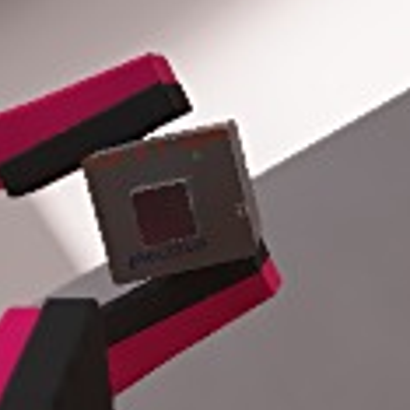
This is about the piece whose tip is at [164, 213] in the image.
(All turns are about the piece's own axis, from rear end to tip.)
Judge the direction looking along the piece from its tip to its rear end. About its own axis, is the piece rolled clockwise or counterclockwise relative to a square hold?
clockwise
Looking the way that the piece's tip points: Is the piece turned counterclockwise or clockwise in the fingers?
counterclockwise
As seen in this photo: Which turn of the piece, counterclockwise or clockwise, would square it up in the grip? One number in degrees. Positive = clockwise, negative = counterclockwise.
-14
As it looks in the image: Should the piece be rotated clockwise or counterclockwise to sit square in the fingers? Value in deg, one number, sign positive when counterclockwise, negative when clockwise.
14
